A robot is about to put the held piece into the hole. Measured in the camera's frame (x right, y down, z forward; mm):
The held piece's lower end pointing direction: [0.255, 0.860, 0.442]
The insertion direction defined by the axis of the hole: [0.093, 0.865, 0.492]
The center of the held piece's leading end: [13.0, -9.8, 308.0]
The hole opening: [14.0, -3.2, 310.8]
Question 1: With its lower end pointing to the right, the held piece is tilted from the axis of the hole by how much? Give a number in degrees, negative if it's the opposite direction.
9
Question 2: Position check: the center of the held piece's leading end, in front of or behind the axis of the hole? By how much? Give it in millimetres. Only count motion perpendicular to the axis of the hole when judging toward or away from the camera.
0.9 mm behind
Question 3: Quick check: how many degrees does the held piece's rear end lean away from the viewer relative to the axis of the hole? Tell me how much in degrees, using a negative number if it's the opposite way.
2
